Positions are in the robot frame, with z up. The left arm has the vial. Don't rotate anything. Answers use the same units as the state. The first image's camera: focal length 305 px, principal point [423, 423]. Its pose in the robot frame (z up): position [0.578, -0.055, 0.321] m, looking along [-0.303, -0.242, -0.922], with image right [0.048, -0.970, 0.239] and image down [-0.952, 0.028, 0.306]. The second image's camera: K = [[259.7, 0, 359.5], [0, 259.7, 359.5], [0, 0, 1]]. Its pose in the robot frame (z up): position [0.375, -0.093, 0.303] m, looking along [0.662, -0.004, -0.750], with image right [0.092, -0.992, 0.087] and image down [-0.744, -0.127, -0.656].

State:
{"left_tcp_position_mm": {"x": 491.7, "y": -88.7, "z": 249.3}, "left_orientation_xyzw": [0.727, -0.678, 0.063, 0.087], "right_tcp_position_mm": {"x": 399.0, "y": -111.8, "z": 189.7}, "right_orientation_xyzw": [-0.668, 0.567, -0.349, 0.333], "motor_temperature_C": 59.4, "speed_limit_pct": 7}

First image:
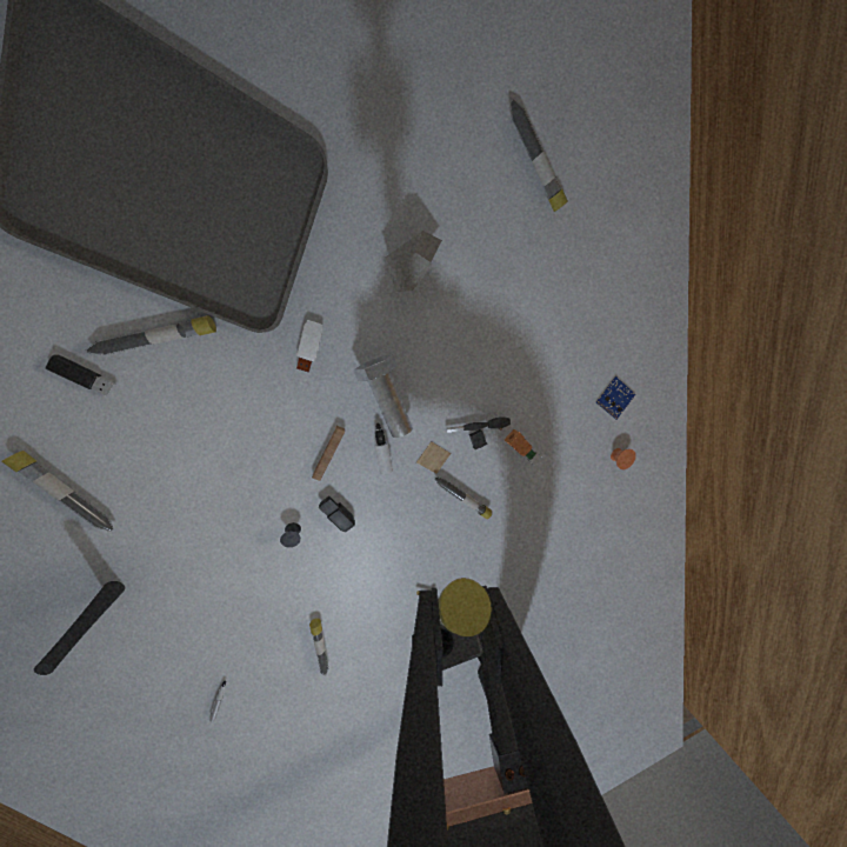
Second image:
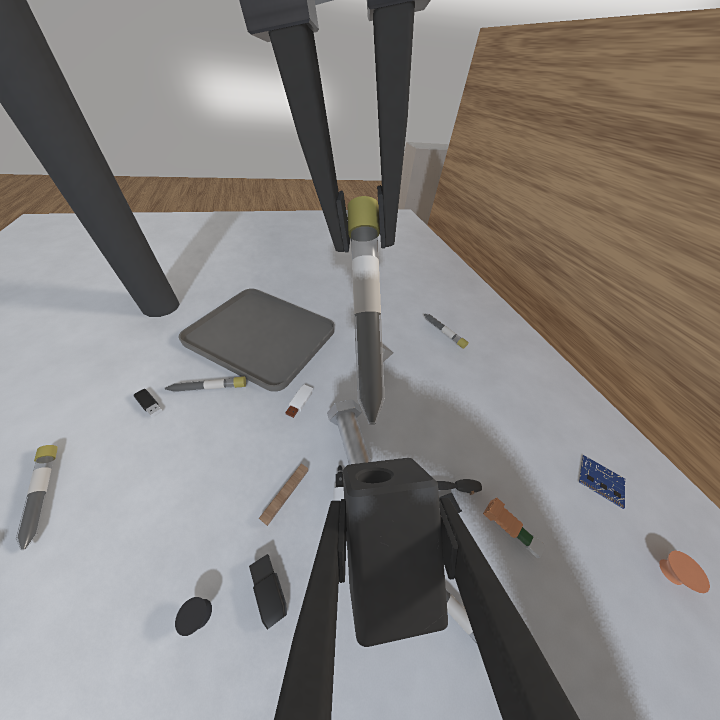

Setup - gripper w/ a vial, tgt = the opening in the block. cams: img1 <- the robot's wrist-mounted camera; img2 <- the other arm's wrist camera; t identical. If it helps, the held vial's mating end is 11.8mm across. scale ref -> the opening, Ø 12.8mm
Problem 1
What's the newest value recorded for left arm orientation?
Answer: [0.727, -0.678, 0.063, 0.087]
